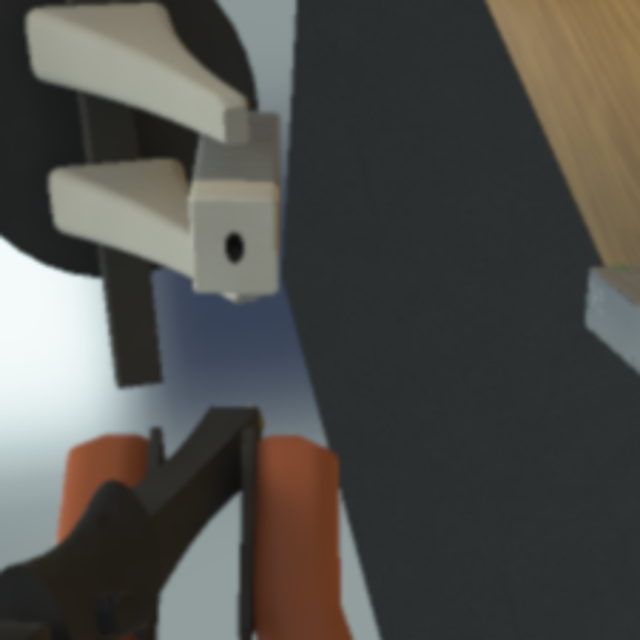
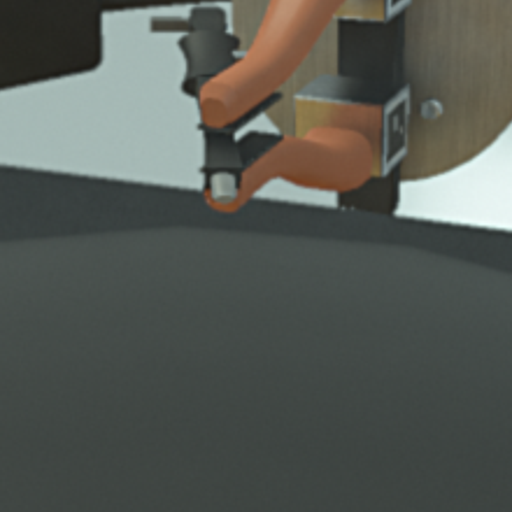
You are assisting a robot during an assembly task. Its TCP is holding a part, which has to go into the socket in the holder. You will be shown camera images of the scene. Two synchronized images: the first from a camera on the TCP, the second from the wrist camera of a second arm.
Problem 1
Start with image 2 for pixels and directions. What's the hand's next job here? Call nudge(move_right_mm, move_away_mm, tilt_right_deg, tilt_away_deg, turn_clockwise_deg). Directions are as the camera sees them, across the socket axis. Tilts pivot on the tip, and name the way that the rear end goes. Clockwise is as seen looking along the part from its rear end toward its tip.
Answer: nudge(4.6, -6.3, 15, 12, 6)

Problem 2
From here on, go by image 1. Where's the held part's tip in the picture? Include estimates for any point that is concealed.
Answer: (255, 421)

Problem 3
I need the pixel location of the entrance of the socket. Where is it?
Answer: (234, 247)

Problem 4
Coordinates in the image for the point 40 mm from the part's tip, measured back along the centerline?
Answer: (94, 586)

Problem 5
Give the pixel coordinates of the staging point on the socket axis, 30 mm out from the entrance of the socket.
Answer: (225, 343)

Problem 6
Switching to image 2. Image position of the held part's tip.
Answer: (224, 199)

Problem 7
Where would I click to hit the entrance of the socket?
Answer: (207, 356)

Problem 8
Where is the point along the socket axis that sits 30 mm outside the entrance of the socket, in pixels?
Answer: (237, 253)

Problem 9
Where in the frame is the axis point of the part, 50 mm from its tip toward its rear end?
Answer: (209, 44)

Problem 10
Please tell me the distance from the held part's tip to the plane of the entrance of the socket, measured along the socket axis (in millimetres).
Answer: 60 mm

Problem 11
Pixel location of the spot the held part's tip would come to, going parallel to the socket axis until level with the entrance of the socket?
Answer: (162, 384)

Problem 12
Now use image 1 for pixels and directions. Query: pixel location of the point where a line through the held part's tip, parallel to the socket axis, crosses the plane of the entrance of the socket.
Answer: (266, 205)
